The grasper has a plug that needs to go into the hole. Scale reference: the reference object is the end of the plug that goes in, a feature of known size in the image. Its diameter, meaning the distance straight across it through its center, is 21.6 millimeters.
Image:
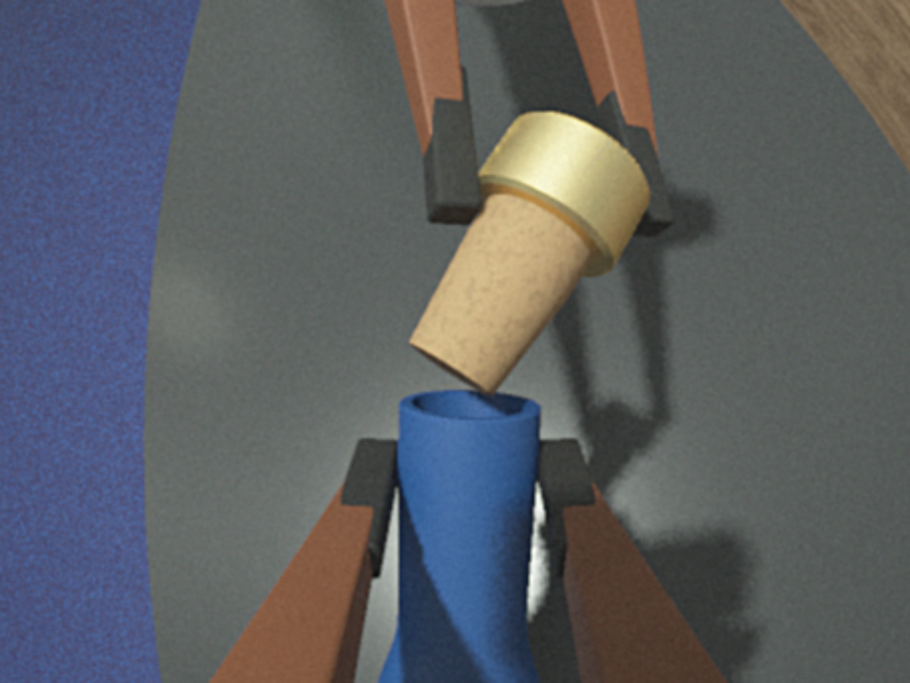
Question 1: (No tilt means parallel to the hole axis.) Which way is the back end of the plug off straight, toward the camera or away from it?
Away from the camera, by 15°.

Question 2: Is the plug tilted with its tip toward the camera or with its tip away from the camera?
It's tilted 15° with its tip toward the camera.

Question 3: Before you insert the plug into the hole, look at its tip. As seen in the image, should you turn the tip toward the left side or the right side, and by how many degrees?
The right side, 31 degrees

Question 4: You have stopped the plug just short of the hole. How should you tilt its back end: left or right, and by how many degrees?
Left, 31°

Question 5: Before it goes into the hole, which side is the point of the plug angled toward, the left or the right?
It's angled toward the left.

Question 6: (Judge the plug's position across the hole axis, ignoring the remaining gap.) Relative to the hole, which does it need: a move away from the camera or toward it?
away

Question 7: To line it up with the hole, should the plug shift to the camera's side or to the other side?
the other side

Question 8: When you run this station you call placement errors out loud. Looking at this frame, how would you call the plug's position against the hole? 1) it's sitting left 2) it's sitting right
1
